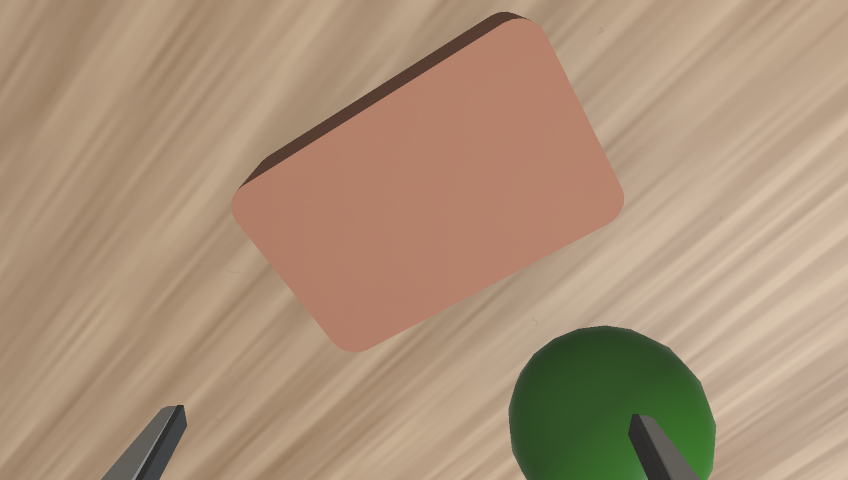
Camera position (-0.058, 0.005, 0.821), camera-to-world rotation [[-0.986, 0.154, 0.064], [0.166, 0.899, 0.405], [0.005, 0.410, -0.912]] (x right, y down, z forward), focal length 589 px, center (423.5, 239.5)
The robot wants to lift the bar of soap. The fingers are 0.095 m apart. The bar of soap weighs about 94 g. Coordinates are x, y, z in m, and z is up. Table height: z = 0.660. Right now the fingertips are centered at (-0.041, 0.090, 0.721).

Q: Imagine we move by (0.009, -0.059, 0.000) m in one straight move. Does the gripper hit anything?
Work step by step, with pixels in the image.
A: Path of the gripper's tip: (409, 419) to (298, 162)
Height above the table: 0.061 m to 0.061 m
Nothing is in the way.
Answer: No

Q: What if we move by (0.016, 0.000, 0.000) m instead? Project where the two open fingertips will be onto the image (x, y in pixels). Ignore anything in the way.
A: (115, 424) and (556, 433)
